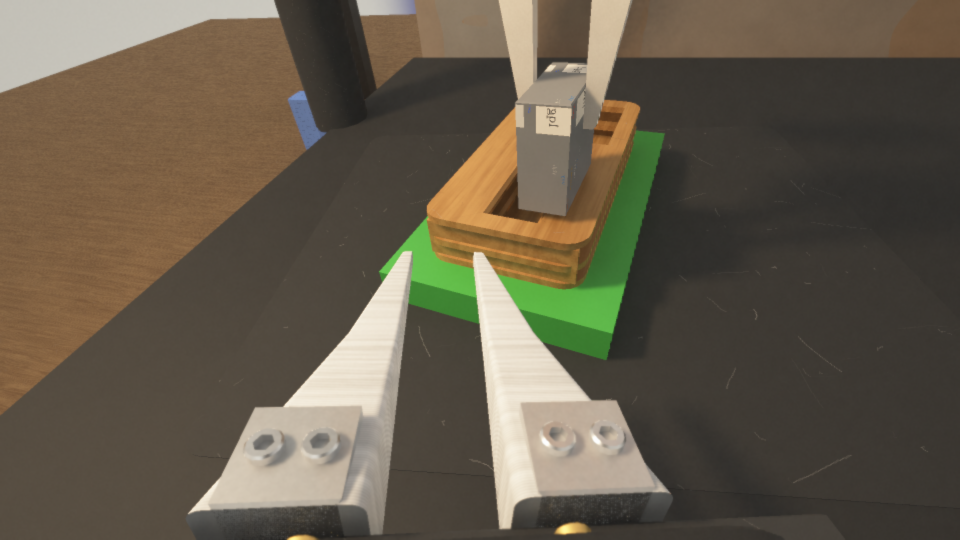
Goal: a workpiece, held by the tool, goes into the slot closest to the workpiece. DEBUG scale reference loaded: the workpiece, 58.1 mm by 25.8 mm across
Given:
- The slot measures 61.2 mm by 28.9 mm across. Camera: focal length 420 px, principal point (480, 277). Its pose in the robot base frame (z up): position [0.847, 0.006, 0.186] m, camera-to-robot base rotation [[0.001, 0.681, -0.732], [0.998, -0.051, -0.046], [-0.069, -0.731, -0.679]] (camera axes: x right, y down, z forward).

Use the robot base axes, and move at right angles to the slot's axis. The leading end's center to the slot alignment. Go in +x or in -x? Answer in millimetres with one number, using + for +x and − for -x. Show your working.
Move right ≈ -15.5 mm, along [0.13, 0.99, 0.00]
Move away from the camera ≈ 4.0 mm, along [-0.99, 0.13, 0.00]
x: -15.5 × 0.13 + 4.0 × -0.99 = -6.0 mm
Final answer: -6.0

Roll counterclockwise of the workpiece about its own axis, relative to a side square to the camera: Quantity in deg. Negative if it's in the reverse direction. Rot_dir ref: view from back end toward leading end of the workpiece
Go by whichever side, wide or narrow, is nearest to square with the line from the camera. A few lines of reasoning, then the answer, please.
Across its leading end, its midline runs from (536, 183) to (578, 188)
Square to the camera, that would run from (535, 185) to (578, 185)
So it's rolled about 15° clockwise
Final answer: -15

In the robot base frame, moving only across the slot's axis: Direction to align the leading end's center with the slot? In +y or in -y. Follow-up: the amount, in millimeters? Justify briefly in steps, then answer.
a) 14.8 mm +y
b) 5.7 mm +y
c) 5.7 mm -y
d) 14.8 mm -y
Move right ≈ -15.5 mm, along [0.13, 0.99, 0.00]
Move away from the camera ≈ 4.0 mm, along [-0.99, 0.13, 0.00]
y: -15.5 × 0.99 + 4.0 × 0.13 = -14.8 mm
Final answer: d

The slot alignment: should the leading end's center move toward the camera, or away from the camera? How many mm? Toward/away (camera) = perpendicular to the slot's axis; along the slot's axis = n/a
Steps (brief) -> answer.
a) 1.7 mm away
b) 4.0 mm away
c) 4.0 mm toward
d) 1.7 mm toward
Leading end at (556, 185), slot at (529, 187)
Gap along the axis ≈ 3.7 mm
Pushed straight in, it lands at (556, 191)
Its miss has a component of 3.6 px toward the camera
Scale that way ≈ 0.9 px/mm
Offset = 3.6 / 0.9 = 4.0 mm
Final answer: b

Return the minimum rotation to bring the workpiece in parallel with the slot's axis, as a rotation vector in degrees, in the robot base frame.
[-1, 1, 0]

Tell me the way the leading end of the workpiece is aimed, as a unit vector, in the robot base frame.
[0.01, 0.02, -1.00]

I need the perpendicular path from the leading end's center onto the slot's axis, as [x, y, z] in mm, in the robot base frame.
[-5.9, -14.9, 0.0]
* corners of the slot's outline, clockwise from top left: (523, 160), (567, 166), (537, 220), (487, 211)
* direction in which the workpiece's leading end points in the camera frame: [0.09, 0.74, 0.67]
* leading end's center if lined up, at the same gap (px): (529, 182)
